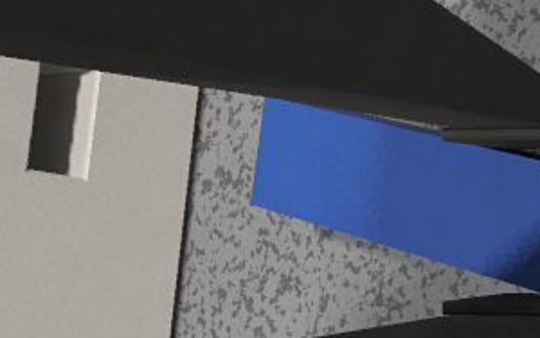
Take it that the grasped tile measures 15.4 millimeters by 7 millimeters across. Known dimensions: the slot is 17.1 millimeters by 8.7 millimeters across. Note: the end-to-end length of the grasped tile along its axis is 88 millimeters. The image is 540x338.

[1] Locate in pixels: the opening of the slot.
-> [64, 118]

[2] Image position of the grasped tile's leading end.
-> [277, 151]

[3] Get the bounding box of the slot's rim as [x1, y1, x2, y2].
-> [29, 56, 97, 178]

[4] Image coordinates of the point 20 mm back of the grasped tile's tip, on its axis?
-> [373, 177]

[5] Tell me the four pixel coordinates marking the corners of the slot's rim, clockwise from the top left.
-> [43, 56], [97, 69], [84, 178], [29, 169]

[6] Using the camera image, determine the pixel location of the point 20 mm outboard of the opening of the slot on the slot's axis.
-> [147, 113]

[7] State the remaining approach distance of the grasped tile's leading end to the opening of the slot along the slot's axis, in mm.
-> 38.6 mm

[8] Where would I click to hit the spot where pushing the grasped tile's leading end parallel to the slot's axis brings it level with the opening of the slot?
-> [109, 157]

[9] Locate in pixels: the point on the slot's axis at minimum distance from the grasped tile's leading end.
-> [233, 107]

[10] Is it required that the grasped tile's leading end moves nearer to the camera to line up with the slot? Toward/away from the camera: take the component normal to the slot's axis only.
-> yes

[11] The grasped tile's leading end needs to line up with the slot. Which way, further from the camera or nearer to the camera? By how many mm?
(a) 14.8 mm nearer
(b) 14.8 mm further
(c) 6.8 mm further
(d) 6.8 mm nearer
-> d

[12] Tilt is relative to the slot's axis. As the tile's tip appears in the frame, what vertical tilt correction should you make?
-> Tip tilted down

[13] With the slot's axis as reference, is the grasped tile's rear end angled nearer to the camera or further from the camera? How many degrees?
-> 3° nearer

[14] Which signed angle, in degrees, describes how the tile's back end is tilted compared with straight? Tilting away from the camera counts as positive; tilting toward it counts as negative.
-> -3°

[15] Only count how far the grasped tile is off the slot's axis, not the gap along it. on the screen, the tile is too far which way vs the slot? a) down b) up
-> a

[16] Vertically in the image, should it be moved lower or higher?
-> Higher

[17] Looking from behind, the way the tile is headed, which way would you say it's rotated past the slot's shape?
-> Counterclockwise.

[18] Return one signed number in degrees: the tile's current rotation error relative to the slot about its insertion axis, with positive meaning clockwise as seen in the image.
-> -7

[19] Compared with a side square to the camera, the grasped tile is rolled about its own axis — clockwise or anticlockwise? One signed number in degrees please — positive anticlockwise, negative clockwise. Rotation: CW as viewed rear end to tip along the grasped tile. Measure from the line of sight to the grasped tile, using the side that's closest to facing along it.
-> 10
